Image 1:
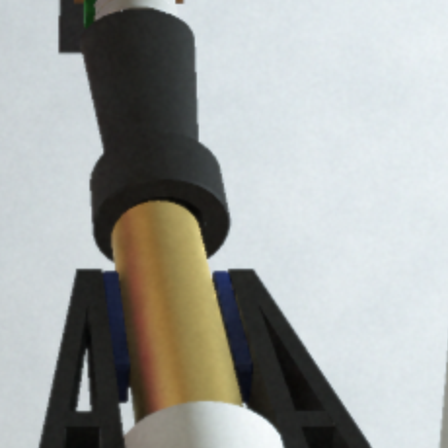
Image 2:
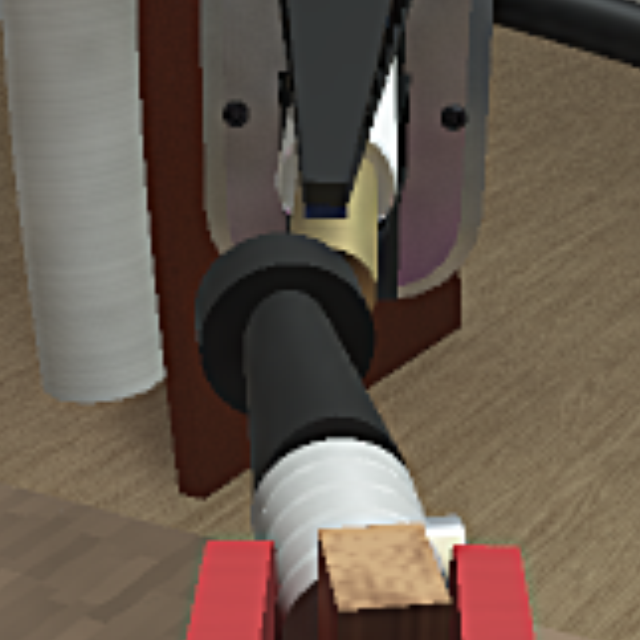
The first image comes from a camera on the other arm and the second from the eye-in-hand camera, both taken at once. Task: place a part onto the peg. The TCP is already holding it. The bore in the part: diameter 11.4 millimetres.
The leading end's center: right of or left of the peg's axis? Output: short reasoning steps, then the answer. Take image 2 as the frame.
Leading end at (278, 309), peg at (328, 291)
Gap along the axis ≈ 9.2 mm
Pushed straight on, it lands at (283, 274)
Its miss has a component of 47.4 px left
Scale that way ≈ 9.03 px/mm
Offset = 47.4 / 9.03 = 5.2 mm
Answer: left
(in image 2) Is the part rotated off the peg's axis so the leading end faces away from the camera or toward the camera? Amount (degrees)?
away, 2°
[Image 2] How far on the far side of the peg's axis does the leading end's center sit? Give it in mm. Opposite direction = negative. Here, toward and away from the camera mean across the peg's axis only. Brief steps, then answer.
Image 2: leading end at (278, 309), peg at (328, 291)
Image 1: leading end at (161, 228), peg at (155, 238)
Let g be the gap along the axis, d the offset away from image 2's camera, and s the offset to the right in image 2
s ≈ -5.2 mm
In image 2 it looks 2.2 mm out along the axis: 0.41 g + 0.91 d + 0.03 s = 2.2
In image 1 it looks 1.0 mm out along the axis: 0.59 g + 0.09 d + 0.81 s = 1.0
Solving: g = 9.1 mm, d = -1.5 mm
Answer: -1.5
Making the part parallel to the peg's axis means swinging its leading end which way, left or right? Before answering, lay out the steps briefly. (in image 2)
Leading end at (278, 309)
50 mm back along its center line: (350, 571)
If it were straight, that would be at (240, 580)
The difference has a component of 108.8 px right
At about 12.87 px/mm, that's 108.8 / 12.87 = 8.5 mm
Its rear end leans asin(8.5 / 50) = 10° that way, so its leading end points left
Answer: right
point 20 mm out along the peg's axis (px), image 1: (139, 151)
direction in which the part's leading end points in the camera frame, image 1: [-0.01, 0.62, -0.79]
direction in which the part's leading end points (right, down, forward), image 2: [-0.15, -0.58, 0.80]
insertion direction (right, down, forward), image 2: [0.02, -0.59, 0.81]
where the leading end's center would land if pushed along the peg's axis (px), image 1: (169, 272)
